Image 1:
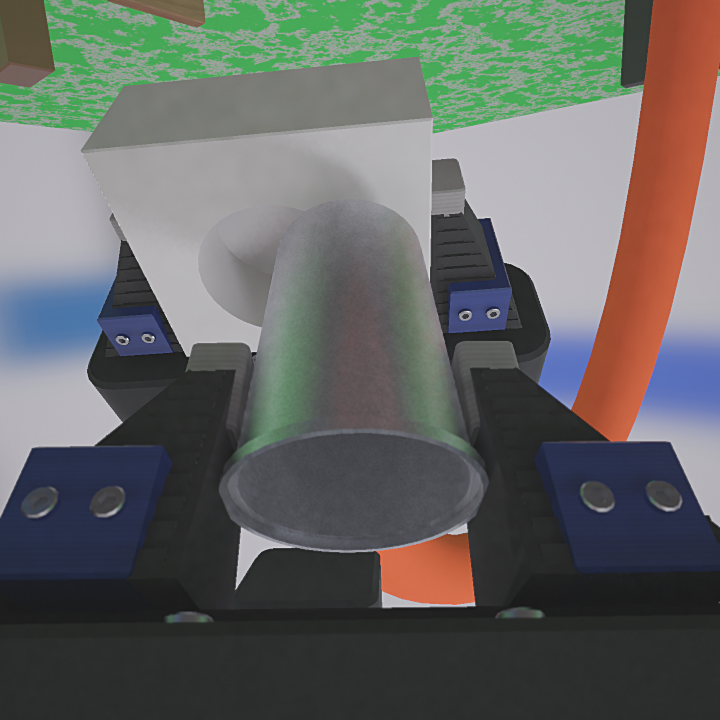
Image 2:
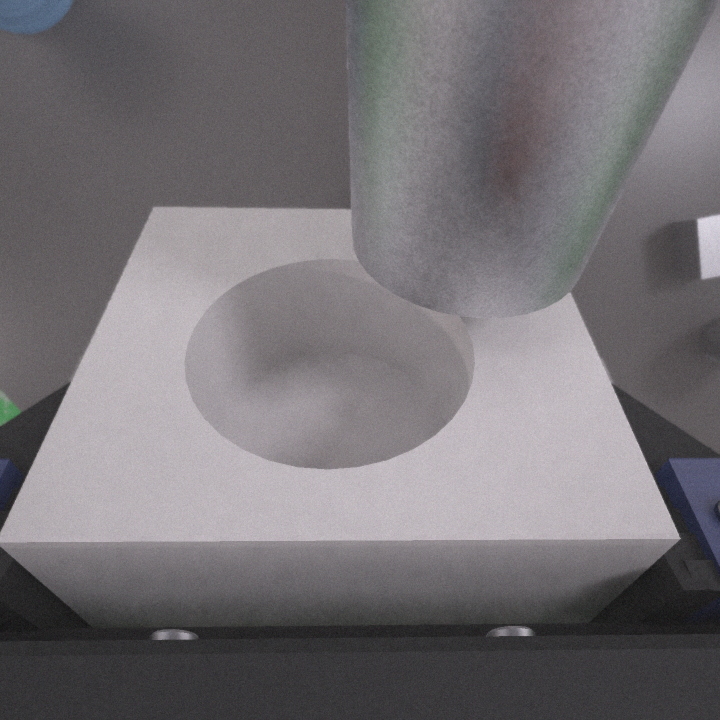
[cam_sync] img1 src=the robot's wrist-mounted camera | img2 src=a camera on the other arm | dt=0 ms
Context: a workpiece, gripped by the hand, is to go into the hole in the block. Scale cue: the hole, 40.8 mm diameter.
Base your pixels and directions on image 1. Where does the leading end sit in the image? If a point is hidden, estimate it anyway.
(349, 262)
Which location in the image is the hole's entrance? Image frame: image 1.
(279, 275)
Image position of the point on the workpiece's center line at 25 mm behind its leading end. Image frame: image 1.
(351, 344)
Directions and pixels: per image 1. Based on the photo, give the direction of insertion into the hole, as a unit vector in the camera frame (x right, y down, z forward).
[-0.01, -0.76, 0.65]
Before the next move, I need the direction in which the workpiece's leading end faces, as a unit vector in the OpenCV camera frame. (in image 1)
[-0.03, -0.76, 0.65]
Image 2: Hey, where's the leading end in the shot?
(465, 241)
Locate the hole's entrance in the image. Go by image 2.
(331, 344)
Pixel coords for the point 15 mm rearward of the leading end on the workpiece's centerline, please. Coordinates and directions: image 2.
(487, 137)
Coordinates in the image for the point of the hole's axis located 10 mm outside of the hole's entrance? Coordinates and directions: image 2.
(330, 290)
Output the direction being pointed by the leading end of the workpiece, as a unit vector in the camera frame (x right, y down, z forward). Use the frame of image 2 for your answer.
[-0.04, 0.68, 0.73]
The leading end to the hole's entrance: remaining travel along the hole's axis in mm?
10 mm
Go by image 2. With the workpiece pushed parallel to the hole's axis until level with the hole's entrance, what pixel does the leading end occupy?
(454, 297)
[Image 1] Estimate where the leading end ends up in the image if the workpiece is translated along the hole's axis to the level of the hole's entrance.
(349, 234)
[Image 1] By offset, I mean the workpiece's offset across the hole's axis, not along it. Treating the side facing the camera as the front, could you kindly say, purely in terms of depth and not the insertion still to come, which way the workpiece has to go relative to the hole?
Toward the back
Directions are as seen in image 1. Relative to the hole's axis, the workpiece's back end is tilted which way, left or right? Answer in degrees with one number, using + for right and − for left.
0.7
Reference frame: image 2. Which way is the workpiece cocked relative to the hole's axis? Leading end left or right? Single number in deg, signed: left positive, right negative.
0.7
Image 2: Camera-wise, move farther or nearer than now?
Nearer
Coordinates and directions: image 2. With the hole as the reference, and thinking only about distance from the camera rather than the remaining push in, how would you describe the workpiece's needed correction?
Closer to the camera
